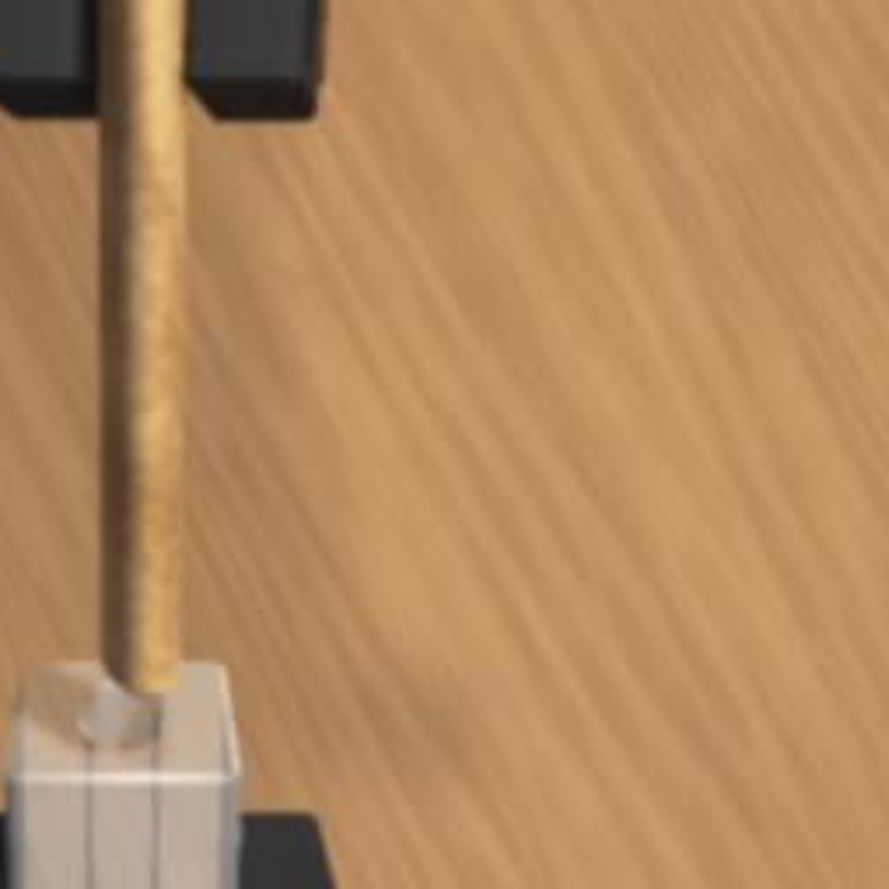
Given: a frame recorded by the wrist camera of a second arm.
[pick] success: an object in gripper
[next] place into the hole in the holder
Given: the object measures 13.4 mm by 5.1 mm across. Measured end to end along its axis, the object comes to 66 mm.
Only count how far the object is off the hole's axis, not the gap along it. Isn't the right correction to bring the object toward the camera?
No
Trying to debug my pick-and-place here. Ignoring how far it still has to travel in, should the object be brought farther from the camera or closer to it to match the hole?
Farther
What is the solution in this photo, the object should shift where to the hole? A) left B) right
A
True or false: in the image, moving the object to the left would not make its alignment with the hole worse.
True
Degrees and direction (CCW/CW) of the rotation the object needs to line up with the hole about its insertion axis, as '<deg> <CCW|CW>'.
5 CW
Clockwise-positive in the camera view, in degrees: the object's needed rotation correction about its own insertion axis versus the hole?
5°
